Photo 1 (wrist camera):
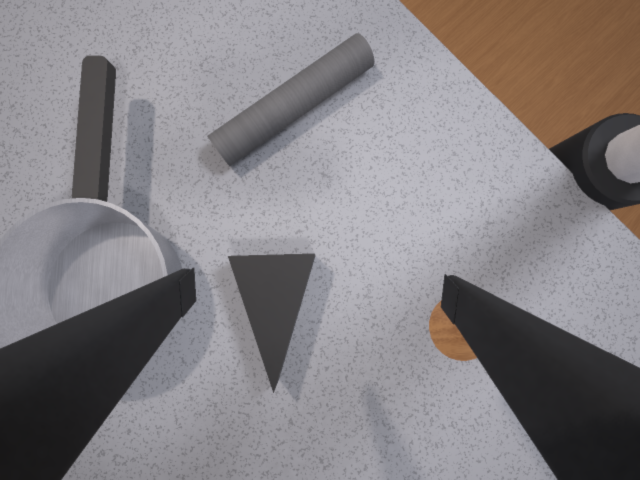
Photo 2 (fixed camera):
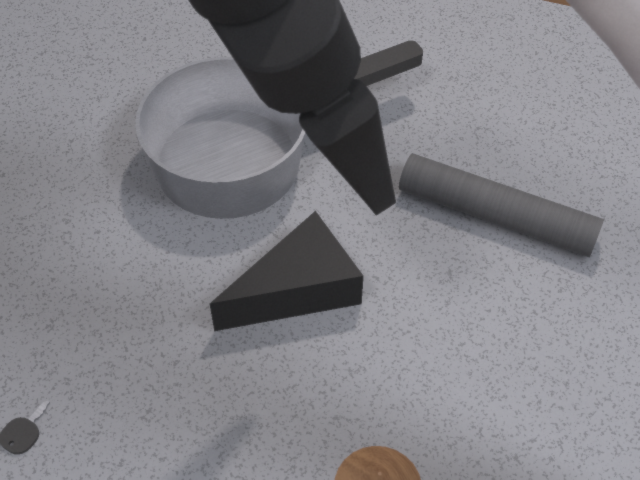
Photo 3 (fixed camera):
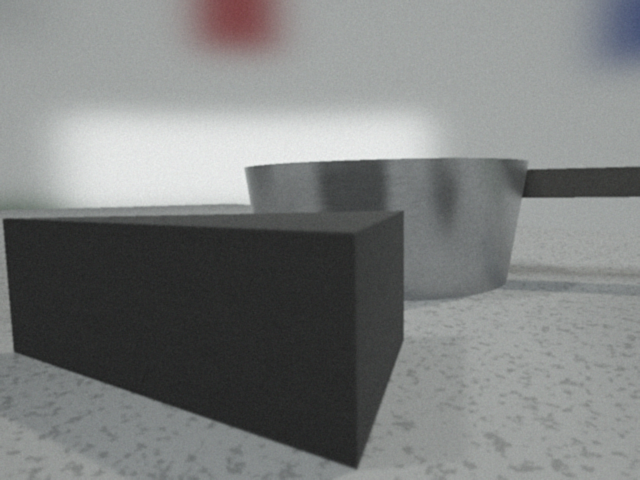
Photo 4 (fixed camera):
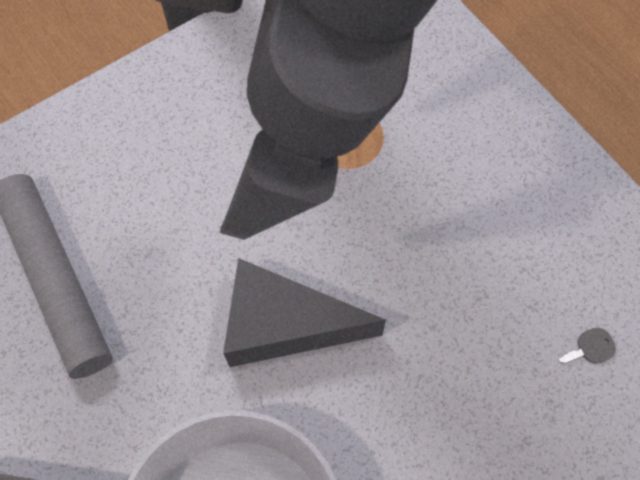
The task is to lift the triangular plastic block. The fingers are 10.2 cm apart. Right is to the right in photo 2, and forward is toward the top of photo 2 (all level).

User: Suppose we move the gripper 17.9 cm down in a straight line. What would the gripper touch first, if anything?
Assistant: The triangular plastic block
